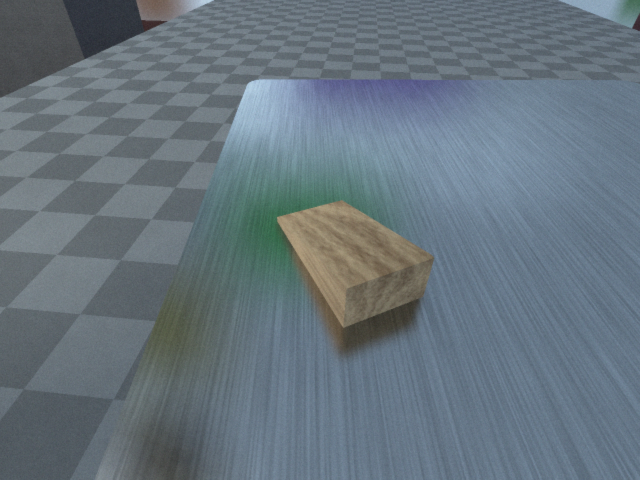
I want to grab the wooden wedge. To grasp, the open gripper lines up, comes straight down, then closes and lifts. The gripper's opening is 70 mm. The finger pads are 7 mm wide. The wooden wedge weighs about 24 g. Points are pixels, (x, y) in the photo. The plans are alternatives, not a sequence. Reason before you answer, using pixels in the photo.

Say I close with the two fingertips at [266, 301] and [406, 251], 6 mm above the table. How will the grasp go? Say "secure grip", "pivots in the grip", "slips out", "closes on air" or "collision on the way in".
Way in: clear.
The fingers overlap it by 13 mm from their tips.
Width at the pads: 39 mm
Once gripped, the pads press on it head-on.
Weight: about 24 g
Center of mass: [353, 255], 7 mm horizontally from the middle of where it's gripped
The pads can hold that.
Answer: secure grip

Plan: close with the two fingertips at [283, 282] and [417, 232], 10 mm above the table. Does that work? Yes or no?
Way in: clear.
The fingers overlap it by 7 mm from their tips.
Width at the pads: 39 mm
Once gripped, the pads press on it head-on.
Weight: about 24 g
Center of mass: [353, 255], 3 mm horizontally from the middle of where it's gripped
The pads can hold that.
Answer: Yes

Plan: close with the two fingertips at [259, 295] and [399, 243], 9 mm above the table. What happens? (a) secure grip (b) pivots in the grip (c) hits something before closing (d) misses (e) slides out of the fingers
Way in: clear.
The fingers overlap it by 9 mm from their tips.
Width at the pads: 39 mm
Once gripped, the pads press on it head-on.
Weight: about 24 g
Center of mass: [353, 255], 3 mm horizontally from the middle of where it's gripped
The pads can hold that.
Answer: a

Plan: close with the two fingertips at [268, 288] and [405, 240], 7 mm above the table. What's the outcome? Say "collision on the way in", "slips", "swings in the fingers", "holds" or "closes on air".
Way in: clear.
The fingers overlap it by 11 mm from their tips.
Width at the pads: 38 mm
Once gripped, the pads press on it head-on.
Weight: about 24 g
Center of mass: [353, 255], 1 mm horizontally from the middle of where it's gripped
The pads can hold that.
Answer: holds

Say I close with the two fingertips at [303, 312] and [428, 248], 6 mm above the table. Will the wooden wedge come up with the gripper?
Way in: clear.
The fingers overlap it by 15 mm from their tips.
Width at the pads: 40 mm
Once gripped, the pads press on it about 5° from head-on.
Weight: about 24 g
Center of mass: [353, 255], 15 mm horizontally from the middle of where it's gripped
The pads can hold that.
Answer: Yes

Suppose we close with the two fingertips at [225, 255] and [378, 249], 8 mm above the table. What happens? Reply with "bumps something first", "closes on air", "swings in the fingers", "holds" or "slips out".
Way in: a finger hits the wooden wedge at [393, 236].
Answer: bumps something first
